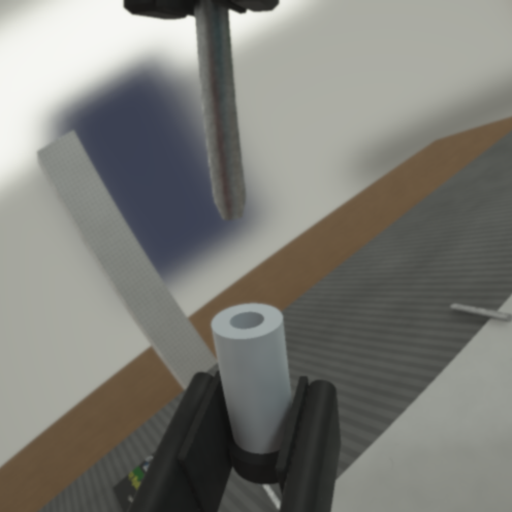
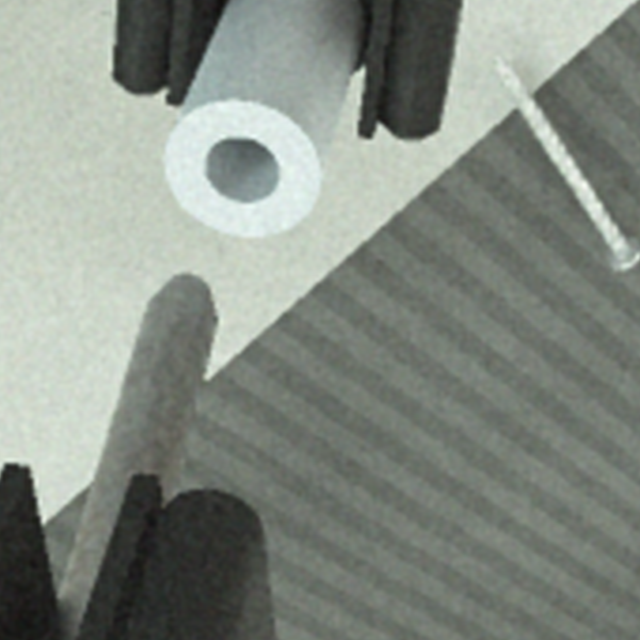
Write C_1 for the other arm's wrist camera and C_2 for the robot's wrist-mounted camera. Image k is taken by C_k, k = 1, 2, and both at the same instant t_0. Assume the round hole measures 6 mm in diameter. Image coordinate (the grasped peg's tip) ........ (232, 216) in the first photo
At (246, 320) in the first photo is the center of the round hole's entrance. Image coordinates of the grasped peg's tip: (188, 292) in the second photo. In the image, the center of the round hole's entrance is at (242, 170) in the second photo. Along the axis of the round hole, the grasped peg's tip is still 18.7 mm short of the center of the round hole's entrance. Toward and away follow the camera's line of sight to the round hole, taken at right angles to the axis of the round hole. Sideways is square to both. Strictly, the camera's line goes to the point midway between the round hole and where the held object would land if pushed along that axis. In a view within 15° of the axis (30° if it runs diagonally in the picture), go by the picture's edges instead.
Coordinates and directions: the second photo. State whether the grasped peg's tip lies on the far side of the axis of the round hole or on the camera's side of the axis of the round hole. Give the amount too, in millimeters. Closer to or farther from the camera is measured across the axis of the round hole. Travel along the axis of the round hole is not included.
camera's side, 1.7 mm
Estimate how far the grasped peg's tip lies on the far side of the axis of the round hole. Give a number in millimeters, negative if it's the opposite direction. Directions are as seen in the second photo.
-1.7
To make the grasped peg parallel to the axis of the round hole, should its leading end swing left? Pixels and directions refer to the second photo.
no
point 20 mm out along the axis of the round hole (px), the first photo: (233, 205)
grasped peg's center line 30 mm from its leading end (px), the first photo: (212, 15)
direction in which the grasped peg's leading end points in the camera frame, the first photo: [0.04, 0.92, 0.38]
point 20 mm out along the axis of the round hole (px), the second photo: (187, 325)
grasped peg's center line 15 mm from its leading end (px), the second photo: (149, 433)
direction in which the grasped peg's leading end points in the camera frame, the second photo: [0.00, -0.45, 0.89]
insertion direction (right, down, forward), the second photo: [0.04, -0.45, 0.89]
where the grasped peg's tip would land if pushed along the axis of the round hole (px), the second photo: (239, 149)
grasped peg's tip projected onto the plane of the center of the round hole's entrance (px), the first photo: (245, 325)
